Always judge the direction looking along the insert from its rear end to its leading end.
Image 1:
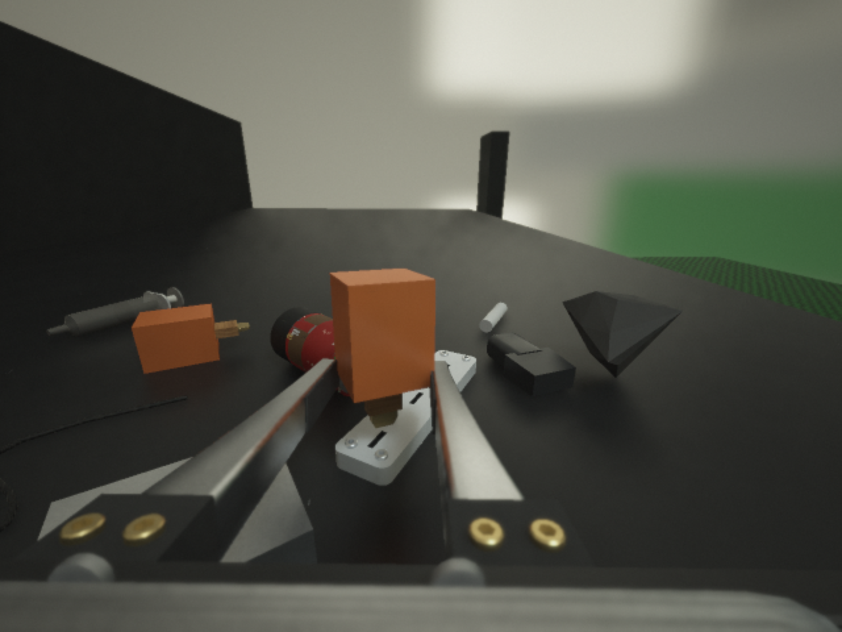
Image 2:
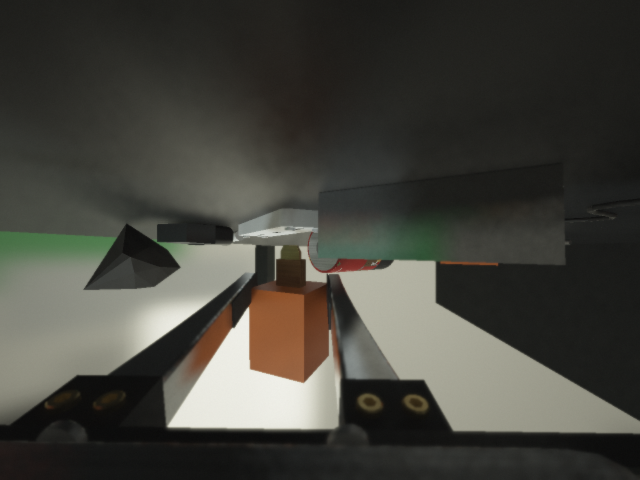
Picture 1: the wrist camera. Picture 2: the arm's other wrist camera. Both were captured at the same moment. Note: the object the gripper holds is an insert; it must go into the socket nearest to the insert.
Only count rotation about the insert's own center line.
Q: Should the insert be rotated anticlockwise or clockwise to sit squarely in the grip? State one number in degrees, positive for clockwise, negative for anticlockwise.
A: +24.3
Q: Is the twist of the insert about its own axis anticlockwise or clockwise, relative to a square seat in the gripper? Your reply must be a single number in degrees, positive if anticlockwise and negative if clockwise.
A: +24.3
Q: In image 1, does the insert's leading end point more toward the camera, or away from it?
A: away
